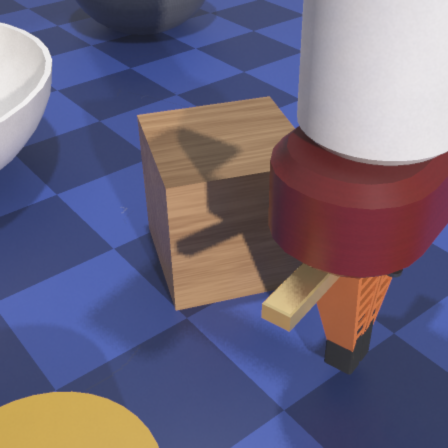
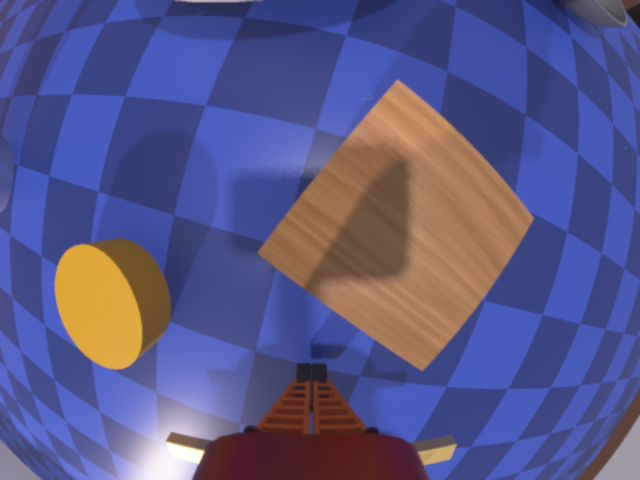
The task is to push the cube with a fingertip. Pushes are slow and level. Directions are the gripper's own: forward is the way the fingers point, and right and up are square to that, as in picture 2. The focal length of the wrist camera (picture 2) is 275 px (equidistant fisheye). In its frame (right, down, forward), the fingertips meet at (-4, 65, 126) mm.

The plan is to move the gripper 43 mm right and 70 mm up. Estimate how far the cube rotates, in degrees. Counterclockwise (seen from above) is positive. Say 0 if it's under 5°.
44
